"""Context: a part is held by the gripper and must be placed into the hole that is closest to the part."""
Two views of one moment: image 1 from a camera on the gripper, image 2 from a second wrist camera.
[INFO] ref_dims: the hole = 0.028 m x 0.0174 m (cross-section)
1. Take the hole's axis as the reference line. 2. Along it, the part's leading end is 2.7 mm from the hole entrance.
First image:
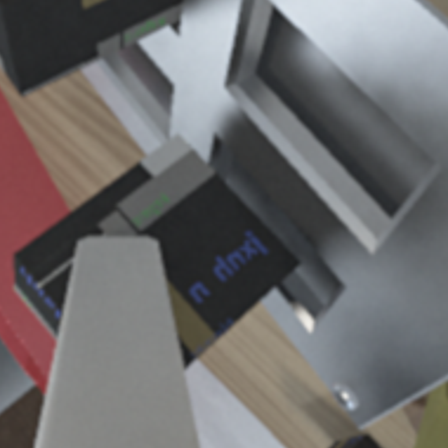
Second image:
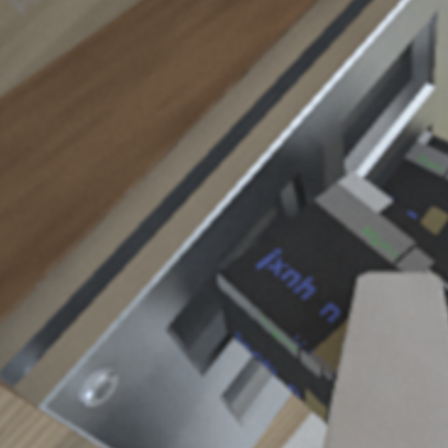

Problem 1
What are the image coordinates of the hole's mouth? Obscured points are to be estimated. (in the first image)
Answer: (263, 234)

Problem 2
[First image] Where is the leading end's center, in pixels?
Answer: (223, 216)

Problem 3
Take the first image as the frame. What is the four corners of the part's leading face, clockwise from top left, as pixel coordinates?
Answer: (179, 131), (303, 262), (264, 292), (158, 177)

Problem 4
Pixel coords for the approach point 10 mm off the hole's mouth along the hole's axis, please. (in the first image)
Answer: (212, 265)

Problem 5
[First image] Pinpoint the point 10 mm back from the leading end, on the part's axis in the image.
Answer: (179, 252)

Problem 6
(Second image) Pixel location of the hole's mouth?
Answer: (250, 276)

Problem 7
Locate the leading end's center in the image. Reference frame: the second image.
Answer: (288, 249)

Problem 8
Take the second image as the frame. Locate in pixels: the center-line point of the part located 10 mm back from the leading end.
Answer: (334, 289)

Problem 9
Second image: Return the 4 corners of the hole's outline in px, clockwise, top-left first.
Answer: (296, 180), (310, 238), (205, 369), (172, 325)

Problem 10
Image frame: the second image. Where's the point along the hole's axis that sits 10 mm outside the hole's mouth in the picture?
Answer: (302, 308)

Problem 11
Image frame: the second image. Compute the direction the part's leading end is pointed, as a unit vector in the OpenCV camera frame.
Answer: [-0.75, -0.60, 0.29]

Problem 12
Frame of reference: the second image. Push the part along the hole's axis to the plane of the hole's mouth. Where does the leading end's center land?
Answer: (274, 241)

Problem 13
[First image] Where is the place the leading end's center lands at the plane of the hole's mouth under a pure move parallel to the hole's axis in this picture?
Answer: (237, 207)

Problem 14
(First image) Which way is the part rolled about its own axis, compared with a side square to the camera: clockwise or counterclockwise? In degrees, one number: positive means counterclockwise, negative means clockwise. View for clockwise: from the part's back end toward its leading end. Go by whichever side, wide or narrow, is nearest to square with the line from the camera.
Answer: 6

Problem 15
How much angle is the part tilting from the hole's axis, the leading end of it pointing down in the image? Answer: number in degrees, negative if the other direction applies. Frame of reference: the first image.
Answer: -8

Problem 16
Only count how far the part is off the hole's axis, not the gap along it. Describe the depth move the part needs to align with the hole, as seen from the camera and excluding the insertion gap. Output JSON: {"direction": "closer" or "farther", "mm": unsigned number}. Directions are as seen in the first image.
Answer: {"direction": "closer", "mm": 3}

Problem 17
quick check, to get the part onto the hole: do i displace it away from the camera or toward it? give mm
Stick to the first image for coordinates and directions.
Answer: toward the camera, 3 mm

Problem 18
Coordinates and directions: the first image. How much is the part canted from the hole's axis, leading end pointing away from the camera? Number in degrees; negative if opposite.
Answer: 5

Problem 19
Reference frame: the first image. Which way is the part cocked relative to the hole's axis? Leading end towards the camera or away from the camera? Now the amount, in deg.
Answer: away, 5°

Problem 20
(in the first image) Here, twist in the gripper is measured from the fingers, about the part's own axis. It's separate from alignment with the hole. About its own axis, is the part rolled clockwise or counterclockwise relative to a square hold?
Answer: clockwise

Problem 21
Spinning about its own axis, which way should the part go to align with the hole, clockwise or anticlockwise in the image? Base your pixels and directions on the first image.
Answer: It should go anticlockwise.

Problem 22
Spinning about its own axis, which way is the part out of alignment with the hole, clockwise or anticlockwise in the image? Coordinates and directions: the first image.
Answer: It's out clockwise.

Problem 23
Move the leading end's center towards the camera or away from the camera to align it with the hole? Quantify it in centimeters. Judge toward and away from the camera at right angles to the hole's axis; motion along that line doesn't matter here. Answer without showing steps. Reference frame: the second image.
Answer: towards, 0.1 cm
